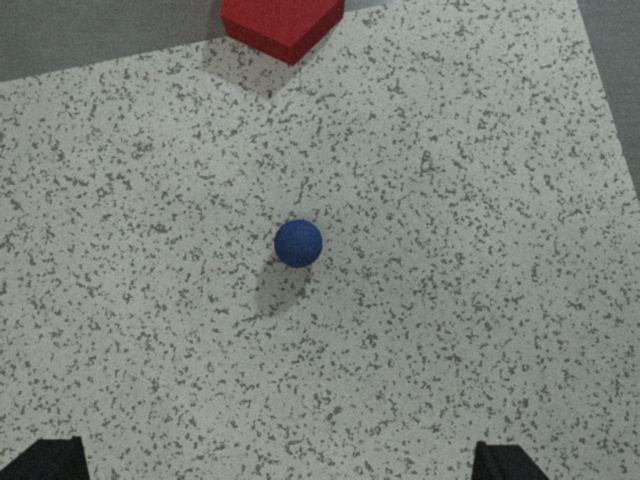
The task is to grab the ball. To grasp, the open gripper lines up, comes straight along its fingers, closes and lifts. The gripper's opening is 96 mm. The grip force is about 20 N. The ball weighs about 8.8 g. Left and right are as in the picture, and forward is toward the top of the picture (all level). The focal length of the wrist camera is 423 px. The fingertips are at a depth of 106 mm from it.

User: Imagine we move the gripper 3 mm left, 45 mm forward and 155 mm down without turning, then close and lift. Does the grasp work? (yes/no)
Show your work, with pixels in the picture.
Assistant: Open fingertips: (223, 284) and (376, 285)
Their height above the table: 11 mm
Way in: clear.
Between the pads: nothing. They close 4 mm to the side of it.
Answer: no

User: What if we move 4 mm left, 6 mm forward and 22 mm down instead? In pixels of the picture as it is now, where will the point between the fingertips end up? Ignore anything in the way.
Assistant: (275, 413)
